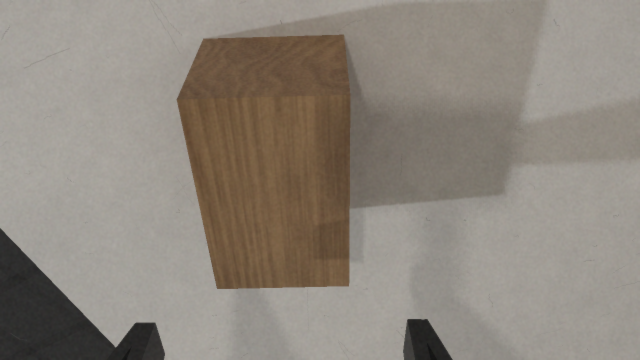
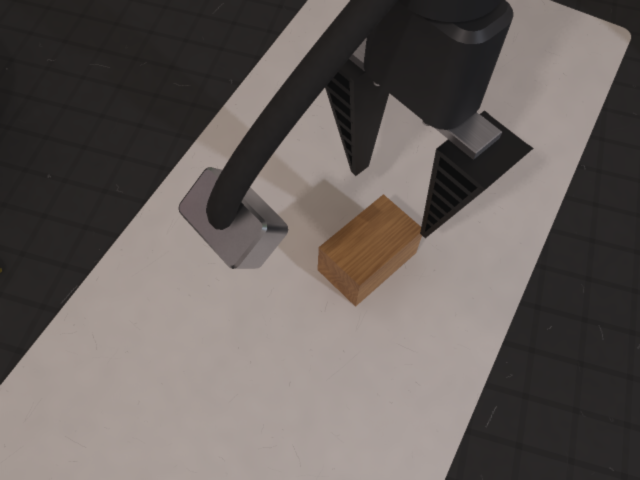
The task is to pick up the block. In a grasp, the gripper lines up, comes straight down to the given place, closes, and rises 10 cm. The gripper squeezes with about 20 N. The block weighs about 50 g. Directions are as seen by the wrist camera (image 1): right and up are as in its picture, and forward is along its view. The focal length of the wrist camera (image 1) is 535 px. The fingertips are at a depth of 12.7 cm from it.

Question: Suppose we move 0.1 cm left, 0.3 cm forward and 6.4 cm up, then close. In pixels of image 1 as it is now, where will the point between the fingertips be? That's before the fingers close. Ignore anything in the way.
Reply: (278, 68)

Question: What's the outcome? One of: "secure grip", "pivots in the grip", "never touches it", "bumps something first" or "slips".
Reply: secure grip
